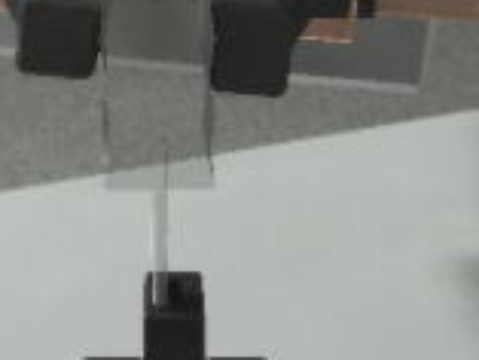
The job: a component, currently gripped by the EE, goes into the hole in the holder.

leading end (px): (160, 296)
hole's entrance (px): (173, 290)
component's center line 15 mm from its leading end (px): (157, 145)
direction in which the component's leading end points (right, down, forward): [0.02, 0.99, 0.17]

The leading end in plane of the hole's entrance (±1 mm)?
yes
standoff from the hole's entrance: 0.2 mm
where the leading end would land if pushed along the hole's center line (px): (160, 298)
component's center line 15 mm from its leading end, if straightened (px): (157, 147)

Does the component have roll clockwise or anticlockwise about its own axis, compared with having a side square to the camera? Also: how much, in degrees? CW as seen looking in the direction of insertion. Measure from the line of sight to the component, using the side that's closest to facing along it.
Can't tell exactly from this view: probably between 7 degrees clockwise and 26 degrees anticlockwise. I'd look again from closer, or from another side.

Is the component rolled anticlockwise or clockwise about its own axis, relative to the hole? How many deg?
Can't tell exactly from this view: probably between 25 degrees clockwise and 8 degrees anticlockwise. A closer look or another angle would help.

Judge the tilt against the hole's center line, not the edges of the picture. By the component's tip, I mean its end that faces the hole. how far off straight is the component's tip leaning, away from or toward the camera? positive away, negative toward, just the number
-3°

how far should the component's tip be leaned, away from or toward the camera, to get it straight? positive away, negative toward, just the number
+3°

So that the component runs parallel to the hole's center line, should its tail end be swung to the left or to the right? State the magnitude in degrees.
0 degrees

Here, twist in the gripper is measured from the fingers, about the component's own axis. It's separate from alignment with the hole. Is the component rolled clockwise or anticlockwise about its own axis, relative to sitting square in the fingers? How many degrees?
Unclear from this view: probably between 14 degrees clockwise and 20 degrees anticlockwise. A closer look or another angle would help.

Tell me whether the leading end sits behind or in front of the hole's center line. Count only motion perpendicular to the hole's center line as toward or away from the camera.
in front
